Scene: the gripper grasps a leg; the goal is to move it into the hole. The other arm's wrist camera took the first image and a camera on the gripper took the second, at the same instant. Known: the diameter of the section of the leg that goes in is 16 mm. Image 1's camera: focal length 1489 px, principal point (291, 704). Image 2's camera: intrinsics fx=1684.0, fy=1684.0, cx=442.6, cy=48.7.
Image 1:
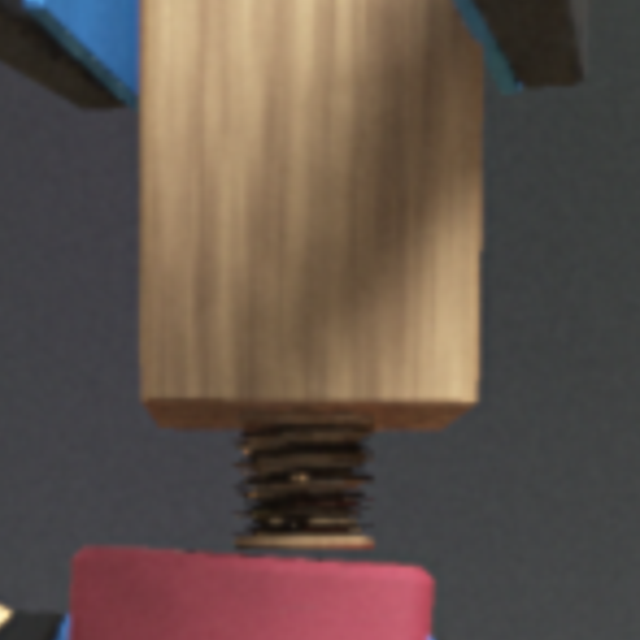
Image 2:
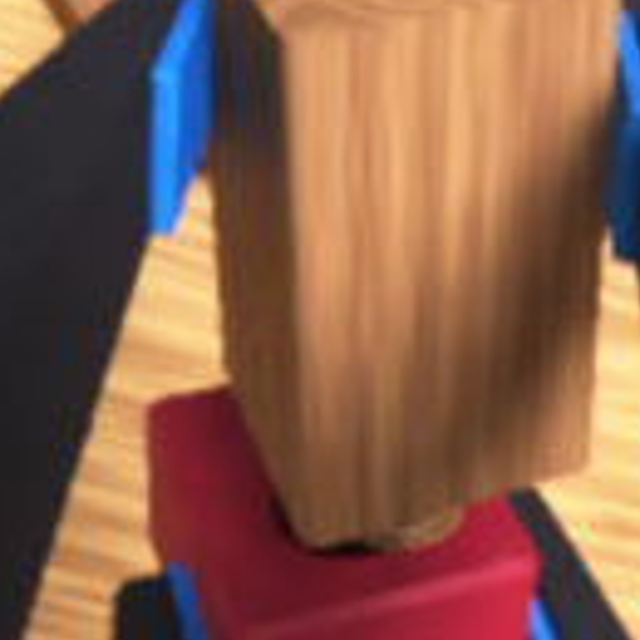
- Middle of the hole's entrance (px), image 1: (247, 556)
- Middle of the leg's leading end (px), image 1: (303, 549)
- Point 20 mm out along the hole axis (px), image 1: (258, 374)
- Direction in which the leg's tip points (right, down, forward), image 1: [-0.01, 1.00, 0.09]
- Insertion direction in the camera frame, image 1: [-0.07, 0.99, 0.11]
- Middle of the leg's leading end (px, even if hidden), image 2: (400, 503)
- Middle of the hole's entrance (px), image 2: (342, 505)
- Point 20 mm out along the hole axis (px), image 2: (349, 372)
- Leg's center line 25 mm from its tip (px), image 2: (399, 334)
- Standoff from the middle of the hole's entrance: 1.2 mm
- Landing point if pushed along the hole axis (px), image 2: (399, 510)
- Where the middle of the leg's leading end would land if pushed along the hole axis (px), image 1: (303, 560)
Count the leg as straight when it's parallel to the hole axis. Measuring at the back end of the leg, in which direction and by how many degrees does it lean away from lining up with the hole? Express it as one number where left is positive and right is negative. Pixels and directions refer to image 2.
+3.4°
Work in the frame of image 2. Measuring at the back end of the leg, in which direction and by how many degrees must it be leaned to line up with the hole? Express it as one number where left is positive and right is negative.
-3.4°
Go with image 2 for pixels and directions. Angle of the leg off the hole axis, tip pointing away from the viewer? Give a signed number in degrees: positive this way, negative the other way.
0.7
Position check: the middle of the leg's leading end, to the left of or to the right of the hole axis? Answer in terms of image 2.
Right
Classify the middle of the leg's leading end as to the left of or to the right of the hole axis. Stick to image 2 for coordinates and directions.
Right
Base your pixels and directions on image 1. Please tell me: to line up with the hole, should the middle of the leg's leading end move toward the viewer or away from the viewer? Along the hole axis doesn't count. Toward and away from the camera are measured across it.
Away
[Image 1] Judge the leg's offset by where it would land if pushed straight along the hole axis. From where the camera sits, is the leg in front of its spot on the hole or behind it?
in front
